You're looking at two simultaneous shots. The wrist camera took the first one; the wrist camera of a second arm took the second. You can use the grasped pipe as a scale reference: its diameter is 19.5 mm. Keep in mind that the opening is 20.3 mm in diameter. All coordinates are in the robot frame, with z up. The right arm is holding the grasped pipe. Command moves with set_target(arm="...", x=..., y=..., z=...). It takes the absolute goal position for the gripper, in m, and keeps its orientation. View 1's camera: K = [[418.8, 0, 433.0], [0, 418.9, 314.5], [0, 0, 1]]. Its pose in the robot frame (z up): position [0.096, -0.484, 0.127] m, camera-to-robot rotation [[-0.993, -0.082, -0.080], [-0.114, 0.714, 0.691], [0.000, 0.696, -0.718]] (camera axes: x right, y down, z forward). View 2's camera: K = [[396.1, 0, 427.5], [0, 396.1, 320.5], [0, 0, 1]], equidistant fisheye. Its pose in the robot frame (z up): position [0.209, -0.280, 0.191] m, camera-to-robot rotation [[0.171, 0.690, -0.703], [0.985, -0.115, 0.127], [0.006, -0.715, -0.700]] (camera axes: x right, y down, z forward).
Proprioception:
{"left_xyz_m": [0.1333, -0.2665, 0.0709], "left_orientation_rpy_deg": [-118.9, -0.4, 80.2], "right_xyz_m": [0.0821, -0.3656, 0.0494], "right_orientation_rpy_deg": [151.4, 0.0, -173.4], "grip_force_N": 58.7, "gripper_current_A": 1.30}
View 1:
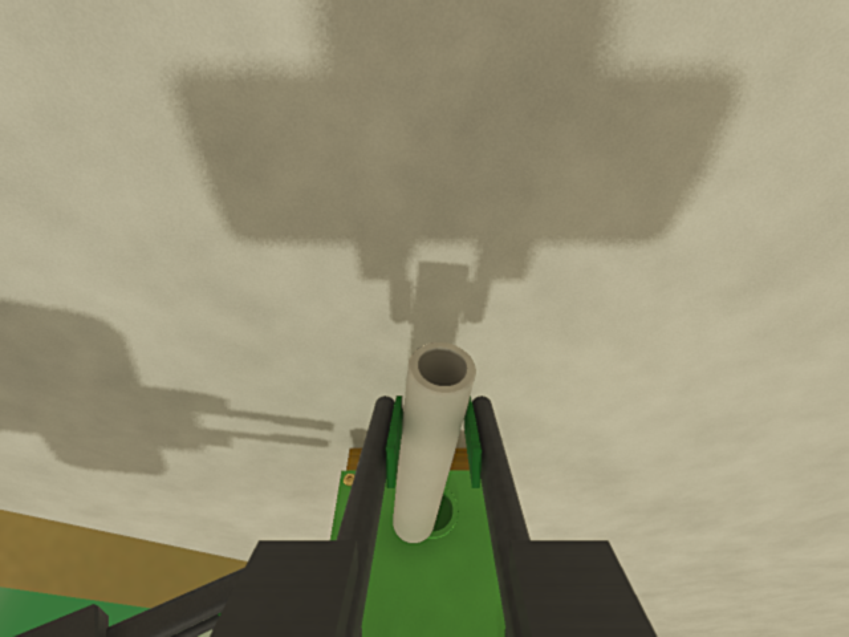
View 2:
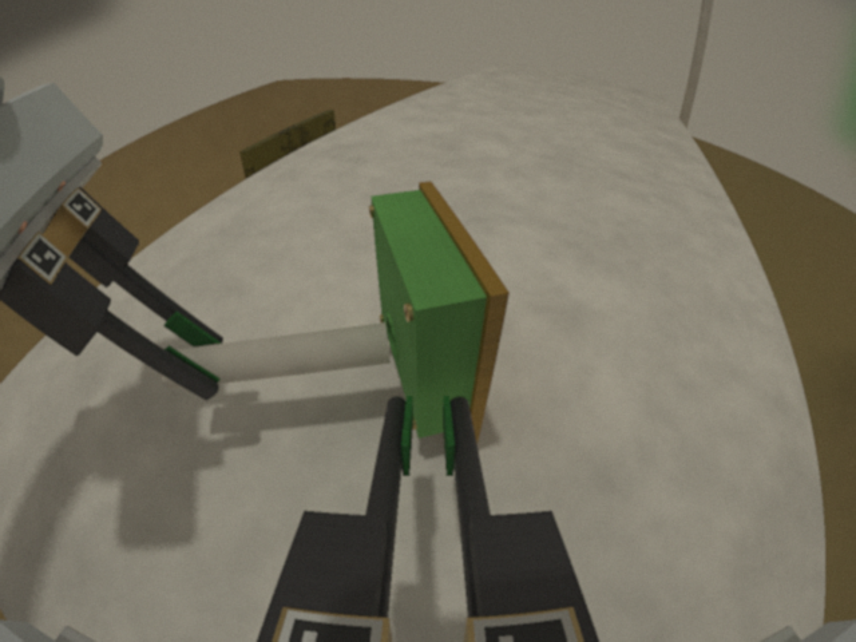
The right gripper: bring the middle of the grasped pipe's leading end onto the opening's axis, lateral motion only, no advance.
set_target(arm="right", x=0.0734, y=-0.3666, z=0.0431)
